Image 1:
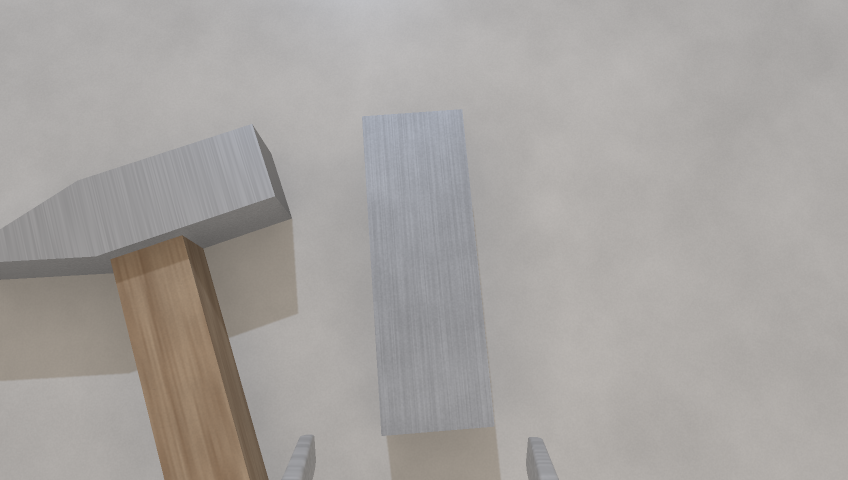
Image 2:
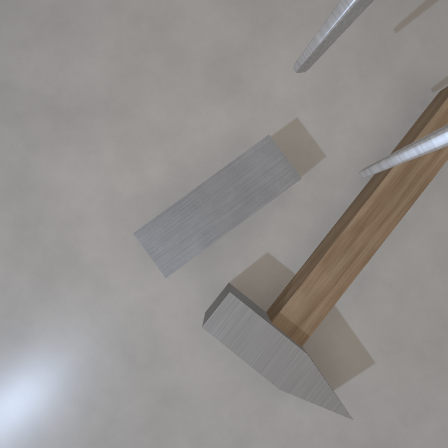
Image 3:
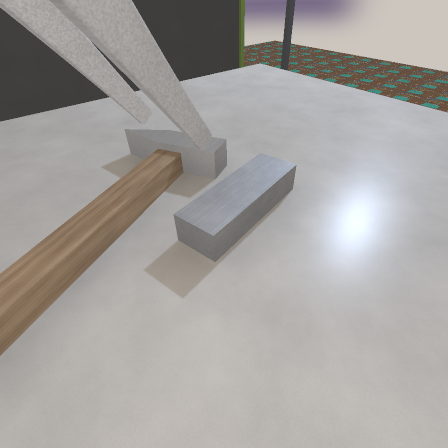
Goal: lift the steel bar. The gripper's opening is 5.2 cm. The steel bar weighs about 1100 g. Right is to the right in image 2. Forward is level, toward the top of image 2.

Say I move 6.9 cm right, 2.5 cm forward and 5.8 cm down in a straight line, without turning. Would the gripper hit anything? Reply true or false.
false
